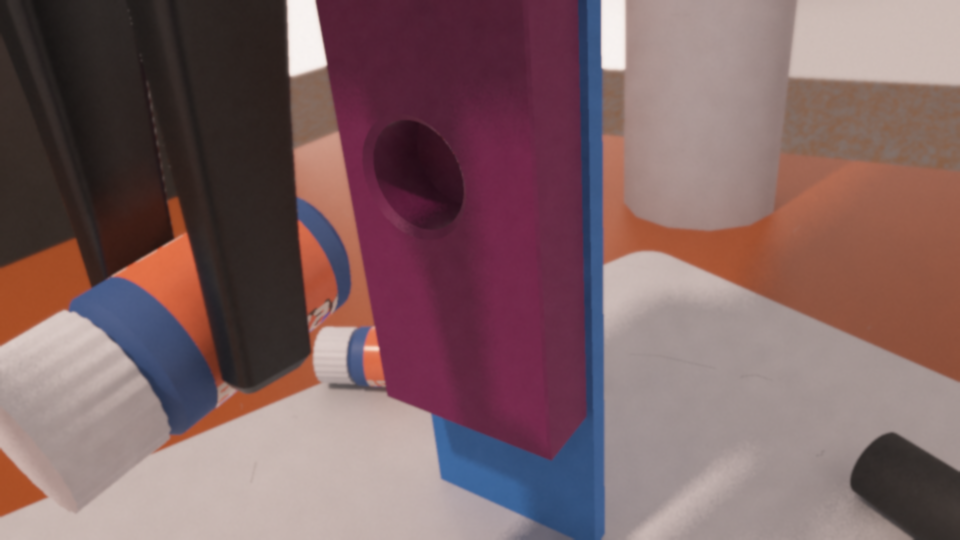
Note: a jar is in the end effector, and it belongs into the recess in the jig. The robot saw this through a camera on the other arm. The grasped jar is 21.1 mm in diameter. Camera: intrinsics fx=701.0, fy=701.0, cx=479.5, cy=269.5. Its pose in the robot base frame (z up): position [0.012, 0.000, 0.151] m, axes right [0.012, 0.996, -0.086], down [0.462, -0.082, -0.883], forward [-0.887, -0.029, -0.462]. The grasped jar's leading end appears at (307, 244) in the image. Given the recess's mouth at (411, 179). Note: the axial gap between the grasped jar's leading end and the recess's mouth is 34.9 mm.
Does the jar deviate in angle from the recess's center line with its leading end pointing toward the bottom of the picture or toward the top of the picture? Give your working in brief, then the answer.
Leading end at (307, 244)
30 mm back along its center line: (137, 362)
If it were straight, that would be at (127, 342)
The difference has a component of 22.6 px toward the bottom of the picture
At about 8.14 px/mm, that's 22.6 / 8.14 = 2.8 mm
Its tail end leans asin(2.8 / 30) = 5° that way, so its leading end points toward the top of the picture
So: up
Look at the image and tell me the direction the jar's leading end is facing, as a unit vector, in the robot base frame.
[-0.81, 0.57, 0.10]
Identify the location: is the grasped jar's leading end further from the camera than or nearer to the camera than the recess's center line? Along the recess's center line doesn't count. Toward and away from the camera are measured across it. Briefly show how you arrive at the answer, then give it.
Leading end at (307, 244), recess at (411, 179)
Gap along the axis ≈ 34.9 mm
Pushed straight in, it lands at (443, 170)
Its miss has a component of 32.3 px nearer to the camera
Scale that way ≈ 3.71 px/mm
Offset = 32.3 / 3.71 = 8.7 mm
So: nearer
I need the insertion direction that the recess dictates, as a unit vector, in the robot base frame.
[-0.82, 0.58, 0.00]
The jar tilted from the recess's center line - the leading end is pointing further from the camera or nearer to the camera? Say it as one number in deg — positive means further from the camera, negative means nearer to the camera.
-3
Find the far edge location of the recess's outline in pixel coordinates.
(378, 197)
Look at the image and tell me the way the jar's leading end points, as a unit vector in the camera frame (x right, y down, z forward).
[0.55, -0.52, 0.66]
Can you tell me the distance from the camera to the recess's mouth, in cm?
14.0 cm
